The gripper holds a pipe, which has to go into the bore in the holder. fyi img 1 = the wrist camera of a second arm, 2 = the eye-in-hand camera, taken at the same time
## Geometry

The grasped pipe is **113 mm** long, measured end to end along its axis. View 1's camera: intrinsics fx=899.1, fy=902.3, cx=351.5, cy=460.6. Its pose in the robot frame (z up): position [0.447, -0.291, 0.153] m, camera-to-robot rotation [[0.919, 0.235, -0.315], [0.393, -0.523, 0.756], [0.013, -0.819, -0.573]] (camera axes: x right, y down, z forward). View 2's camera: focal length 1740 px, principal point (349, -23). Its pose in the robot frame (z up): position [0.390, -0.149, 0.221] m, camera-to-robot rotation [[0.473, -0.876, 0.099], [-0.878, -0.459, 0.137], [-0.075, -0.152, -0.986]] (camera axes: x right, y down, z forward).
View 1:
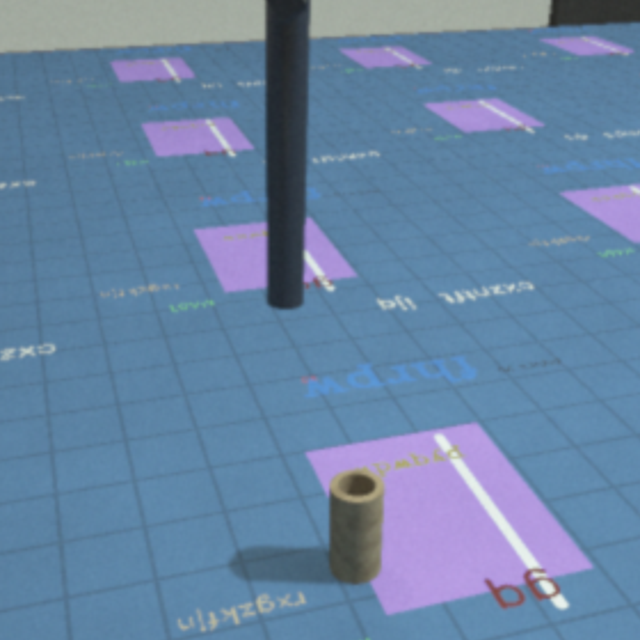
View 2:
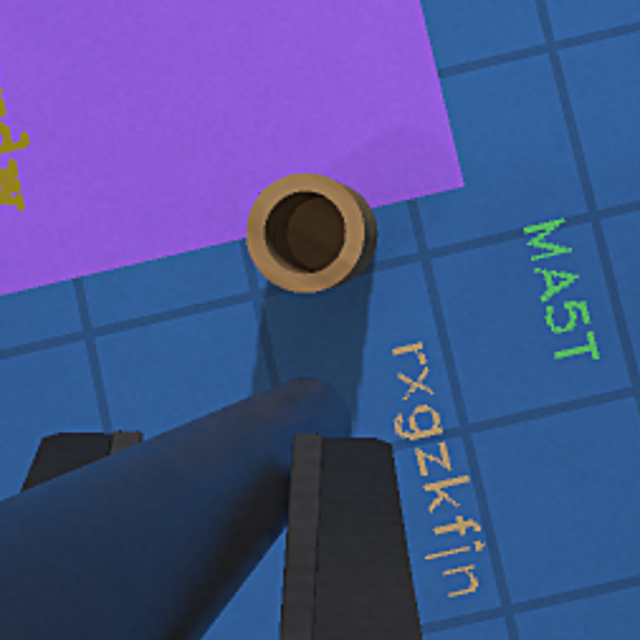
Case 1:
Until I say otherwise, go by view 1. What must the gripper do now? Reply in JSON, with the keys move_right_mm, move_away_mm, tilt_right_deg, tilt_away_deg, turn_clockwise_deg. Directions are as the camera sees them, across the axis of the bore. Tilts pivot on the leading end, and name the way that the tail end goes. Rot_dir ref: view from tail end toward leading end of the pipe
{"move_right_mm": 15.5, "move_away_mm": 6.1, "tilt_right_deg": -2, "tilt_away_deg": 1, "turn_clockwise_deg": 0}
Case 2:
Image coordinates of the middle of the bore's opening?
(357, 485)
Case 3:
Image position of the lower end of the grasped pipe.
(285, 301)
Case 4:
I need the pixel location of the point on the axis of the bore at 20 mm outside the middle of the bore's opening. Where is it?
(358, 413)
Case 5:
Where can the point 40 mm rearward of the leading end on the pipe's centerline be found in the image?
(287, 91)
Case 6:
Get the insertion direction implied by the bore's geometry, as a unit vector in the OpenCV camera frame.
[-0.01, 0.82, 0.57]
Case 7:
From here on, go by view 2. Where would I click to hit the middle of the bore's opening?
(304, 232)
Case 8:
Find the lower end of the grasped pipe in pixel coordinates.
(305, 424)
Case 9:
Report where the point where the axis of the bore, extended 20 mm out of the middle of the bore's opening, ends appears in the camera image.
(285, 230)
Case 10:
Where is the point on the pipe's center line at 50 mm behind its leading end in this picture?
(229, 483)
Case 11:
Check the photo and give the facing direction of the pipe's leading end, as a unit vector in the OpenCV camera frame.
[0.06, 0.19, 0.98]
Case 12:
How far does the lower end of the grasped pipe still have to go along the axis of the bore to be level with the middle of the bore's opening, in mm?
50.2 mm
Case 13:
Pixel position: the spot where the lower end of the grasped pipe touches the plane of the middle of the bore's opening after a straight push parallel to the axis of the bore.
(350, 378)
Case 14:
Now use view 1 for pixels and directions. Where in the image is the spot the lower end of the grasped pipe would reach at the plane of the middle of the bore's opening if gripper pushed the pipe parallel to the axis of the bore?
(291, 501)
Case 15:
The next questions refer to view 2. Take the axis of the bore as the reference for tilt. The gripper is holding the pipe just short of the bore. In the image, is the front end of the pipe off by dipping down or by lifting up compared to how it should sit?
down
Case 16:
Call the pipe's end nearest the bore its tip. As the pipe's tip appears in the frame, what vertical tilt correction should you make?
Tip tilted up
